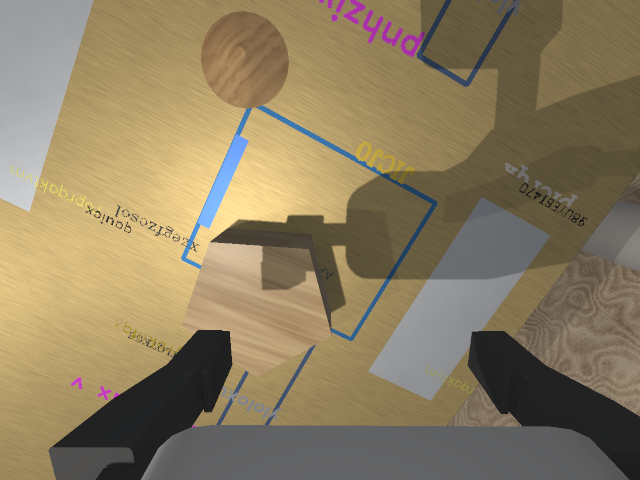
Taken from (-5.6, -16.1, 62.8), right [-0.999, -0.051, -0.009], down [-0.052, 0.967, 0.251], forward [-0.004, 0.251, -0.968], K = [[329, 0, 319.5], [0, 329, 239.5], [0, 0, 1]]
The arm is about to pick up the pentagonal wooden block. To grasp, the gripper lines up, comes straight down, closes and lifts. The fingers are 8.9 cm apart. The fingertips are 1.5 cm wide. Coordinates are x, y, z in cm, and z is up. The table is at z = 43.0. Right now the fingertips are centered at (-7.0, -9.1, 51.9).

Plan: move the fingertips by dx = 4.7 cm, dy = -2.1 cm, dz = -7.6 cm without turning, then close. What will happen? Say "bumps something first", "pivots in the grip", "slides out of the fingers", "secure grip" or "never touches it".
secure grip

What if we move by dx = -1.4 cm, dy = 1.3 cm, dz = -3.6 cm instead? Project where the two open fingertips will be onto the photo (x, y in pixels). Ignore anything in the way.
(279, 331) and (461, 331)
